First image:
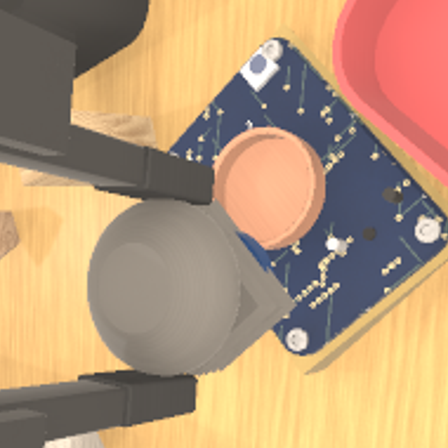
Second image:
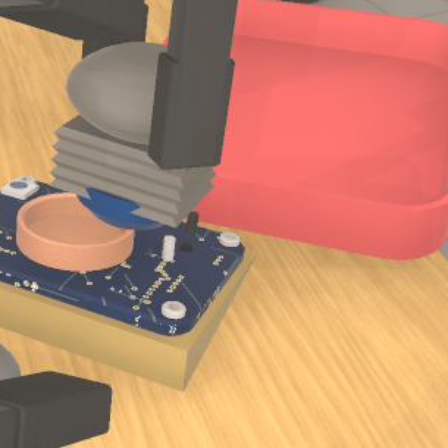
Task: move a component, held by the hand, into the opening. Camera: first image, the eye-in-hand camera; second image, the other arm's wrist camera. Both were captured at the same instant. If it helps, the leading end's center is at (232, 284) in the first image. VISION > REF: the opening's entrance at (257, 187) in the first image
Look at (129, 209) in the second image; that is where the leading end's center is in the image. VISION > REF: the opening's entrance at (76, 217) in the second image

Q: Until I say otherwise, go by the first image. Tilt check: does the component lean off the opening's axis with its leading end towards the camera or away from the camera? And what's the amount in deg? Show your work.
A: If it were straight, the component would be seen about 31° from end-on
It's seen about 30° from end-on
Its rear end leans 31 - 30 = 1° towards the camera, so its leading end points away from the camera
So: 1° away
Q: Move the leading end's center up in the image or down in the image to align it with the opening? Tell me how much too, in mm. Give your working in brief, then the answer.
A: Leading end at (232, 284), opening at (257, 187)
Gap along the axis ≈ 16.4 mm
Pushed straight in, it lands at (261, 286)
Its miss has a component of 97.0 px down in the image
Scale that way ≈ 3.47 px/mm
Offset = 97.0 / 3.47 = 28.0 mm
So: 28.0 mm up
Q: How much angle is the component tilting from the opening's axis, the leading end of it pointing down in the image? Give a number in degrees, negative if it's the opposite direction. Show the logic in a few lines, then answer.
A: Leading end at (232, 284)
30 mm back along its center line: (167, 287)
If it were straight, that would be at (165, 280)
The difference has a component of 6.0 px down in the image
At about 4.31 px/mm, that's 6.0 / 4.31 = 1.4 mm
Its rear end leans asin(1.4 / 30) = 3° that way, so its leading end points up in the image
So: -3
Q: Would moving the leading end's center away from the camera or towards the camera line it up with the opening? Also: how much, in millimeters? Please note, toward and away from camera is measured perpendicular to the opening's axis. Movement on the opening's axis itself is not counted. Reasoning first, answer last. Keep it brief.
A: The first image: leading end at (232, 284), opening at (257, 187)
The second image: leading end at (129, 209), opening at (76, 217)
Let g be the gap along the axis, d the offset away from the first image's camera, and s the offset downward in the first image
s ≈ 28.0 mm
In the first image it looks -1.6 mm out along the axis: 0.51 g + 0.85 d - 0.12 s = -1.6
In the second image it looks 3.1 mm out along the axis: 0.89 g - 0.1 d - 0.44 s = 3.1
Solving: g = 16.4 mm, d = -7.8 mm
So: 7.8 mm away
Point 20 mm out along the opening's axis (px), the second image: (81, 155)
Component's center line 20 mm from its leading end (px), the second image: (140, 141)
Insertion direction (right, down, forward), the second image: [-0.08, 0.90, 0.43]
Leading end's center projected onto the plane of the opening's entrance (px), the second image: (124, 263)
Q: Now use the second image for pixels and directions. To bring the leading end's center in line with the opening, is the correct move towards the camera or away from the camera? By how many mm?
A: 25.0 mm away
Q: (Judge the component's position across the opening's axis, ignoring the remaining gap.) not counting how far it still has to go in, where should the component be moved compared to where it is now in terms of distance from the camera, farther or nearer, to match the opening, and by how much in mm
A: farther, 25.0 mm
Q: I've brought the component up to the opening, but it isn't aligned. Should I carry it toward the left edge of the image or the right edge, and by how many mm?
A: The left edge, 14.6 mm
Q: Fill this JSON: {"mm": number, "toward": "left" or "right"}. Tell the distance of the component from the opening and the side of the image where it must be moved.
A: {"mm": 14.6, "toward": "left"}
